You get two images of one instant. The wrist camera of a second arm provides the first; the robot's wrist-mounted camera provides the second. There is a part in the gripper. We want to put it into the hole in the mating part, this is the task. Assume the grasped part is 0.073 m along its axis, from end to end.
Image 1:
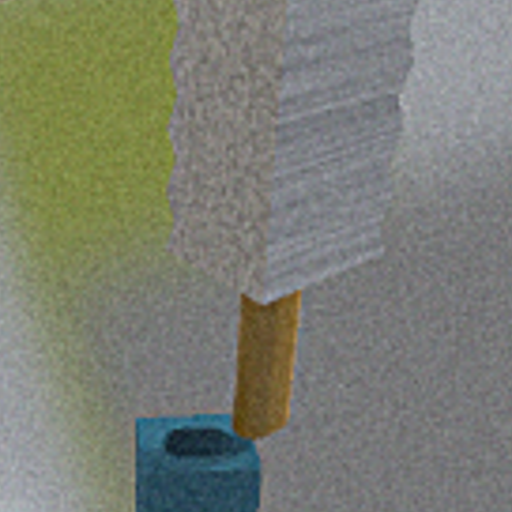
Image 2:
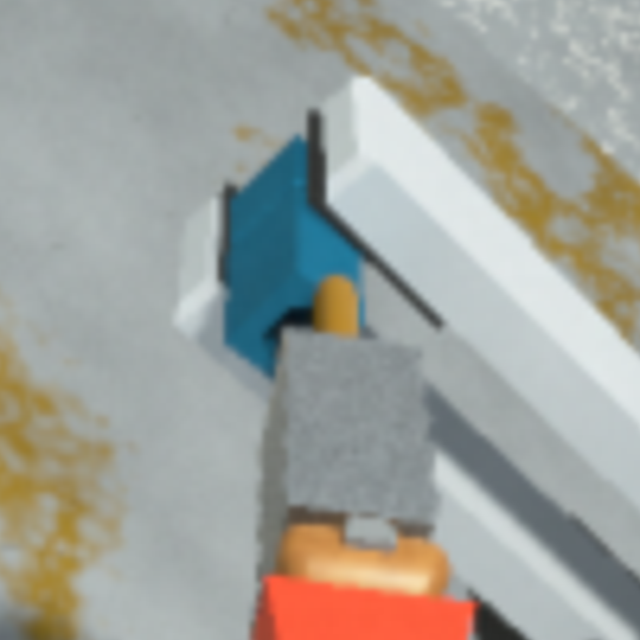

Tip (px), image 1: x=259, y=424
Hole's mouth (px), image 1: x=197, y=442
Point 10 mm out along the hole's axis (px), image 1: x=201, y=345
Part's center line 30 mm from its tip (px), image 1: x=288, y=85
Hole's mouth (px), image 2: x=293, y=334
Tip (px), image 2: x=334, y=301
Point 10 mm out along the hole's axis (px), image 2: x=294, y=394
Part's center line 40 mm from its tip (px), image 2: x=346, y=589
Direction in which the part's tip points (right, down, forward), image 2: [0.01, -0.57, 0.82]
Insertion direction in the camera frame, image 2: [0.01, -0.57, 0.82]
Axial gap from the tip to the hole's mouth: 1.4 mm
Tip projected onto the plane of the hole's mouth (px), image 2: x=333, y=293
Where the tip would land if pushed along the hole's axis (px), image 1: x=258, y=437
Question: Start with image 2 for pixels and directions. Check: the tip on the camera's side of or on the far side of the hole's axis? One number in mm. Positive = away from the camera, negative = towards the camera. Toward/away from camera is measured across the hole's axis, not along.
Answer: -4.1
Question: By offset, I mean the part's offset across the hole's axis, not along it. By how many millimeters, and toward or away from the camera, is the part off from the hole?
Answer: 4.1 mm toward the camera.
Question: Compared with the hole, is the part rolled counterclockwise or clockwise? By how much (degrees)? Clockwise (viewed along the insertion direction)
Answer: Counterclockwise, 33 degrees
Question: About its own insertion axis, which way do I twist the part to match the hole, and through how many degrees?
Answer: Clockwise, through 33 degrees.
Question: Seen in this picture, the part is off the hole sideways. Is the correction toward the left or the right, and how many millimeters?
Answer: Toward the left, 3.7 mm
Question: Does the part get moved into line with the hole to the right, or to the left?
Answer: left
